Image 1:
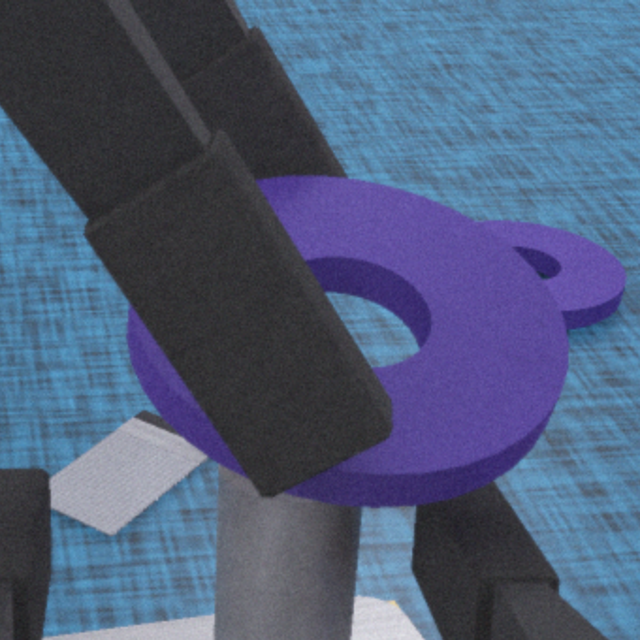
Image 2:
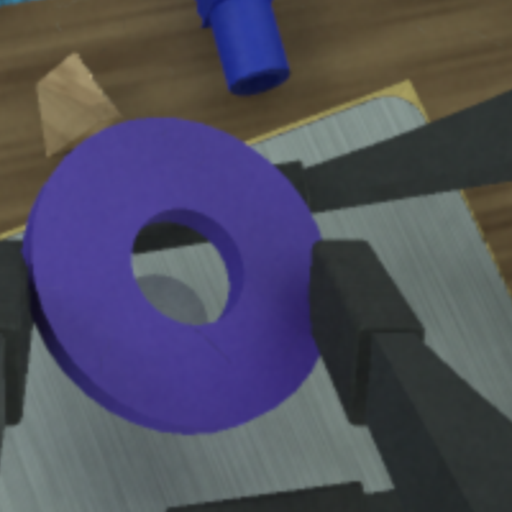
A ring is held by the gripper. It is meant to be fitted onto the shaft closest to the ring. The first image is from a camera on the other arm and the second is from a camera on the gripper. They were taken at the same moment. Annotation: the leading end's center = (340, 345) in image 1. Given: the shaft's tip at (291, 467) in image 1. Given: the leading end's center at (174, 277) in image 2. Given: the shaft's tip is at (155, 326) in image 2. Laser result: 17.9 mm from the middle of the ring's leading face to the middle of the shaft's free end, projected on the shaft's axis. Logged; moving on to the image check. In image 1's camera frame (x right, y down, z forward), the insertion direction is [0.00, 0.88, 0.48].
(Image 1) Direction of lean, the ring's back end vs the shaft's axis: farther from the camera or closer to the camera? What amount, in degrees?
Closer, 20 degrees

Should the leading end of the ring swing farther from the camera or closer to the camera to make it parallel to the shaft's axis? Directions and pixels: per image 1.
Closer

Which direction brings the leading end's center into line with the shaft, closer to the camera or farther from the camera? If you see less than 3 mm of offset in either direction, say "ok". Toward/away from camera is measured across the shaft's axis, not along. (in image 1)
ok

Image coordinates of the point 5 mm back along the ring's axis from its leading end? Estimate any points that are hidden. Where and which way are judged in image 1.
(348, 314)

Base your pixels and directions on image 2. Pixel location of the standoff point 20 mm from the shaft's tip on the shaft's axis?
(162, 305)

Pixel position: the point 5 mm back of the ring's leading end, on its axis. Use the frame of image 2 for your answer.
(186, 267)

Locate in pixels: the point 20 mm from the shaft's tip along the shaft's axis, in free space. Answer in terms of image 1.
(300, 321)

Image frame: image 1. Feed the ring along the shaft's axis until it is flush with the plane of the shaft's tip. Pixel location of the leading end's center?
(330, 477)

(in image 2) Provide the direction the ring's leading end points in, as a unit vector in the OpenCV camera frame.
[-0.33, 0.33, 0.88]

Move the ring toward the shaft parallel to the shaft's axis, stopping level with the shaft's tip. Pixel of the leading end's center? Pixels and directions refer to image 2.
(167, 298)

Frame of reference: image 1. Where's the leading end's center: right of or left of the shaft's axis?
Right

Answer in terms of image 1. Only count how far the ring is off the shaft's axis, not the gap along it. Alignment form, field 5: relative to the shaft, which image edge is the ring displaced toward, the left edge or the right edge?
Right edge
